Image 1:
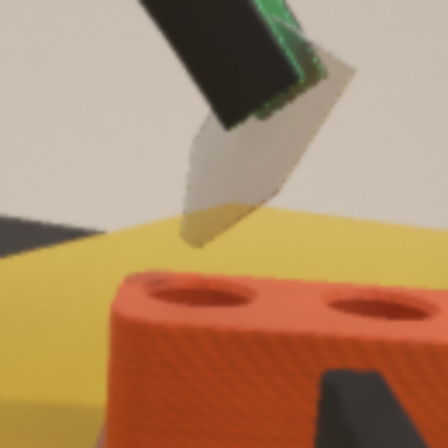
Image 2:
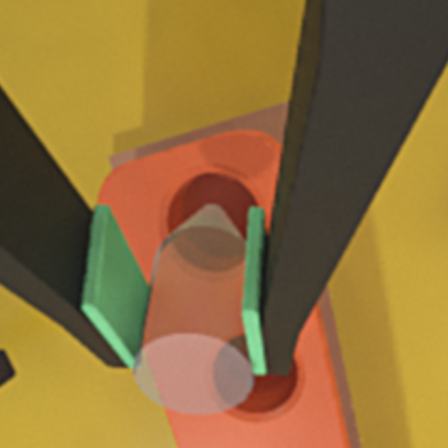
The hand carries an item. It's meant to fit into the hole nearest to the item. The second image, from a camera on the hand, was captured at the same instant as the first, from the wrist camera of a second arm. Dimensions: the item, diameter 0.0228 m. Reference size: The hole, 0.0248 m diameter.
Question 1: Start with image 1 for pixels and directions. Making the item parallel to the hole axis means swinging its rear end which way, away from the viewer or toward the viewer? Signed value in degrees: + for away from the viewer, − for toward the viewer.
6
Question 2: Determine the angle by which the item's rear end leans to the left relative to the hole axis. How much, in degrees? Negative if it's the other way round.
-27
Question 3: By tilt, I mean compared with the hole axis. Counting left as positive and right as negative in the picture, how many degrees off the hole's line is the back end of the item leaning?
-27°
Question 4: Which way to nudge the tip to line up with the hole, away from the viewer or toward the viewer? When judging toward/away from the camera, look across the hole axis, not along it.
Toward
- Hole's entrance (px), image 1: (199, 291)
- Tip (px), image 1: (189, 241)
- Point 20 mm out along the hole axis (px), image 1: (205, 207)
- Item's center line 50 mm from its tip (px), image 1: (307, 49)
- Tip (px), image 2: (212, 215)
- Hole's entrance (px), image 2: (213, 224)
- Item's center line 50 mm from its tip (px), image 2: (194, 369)
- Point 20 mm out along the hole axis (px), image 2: (202, 236)
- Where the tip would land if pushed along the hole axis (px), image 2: (218, 209)
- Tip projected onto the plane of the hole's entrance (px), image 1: (186, 288)
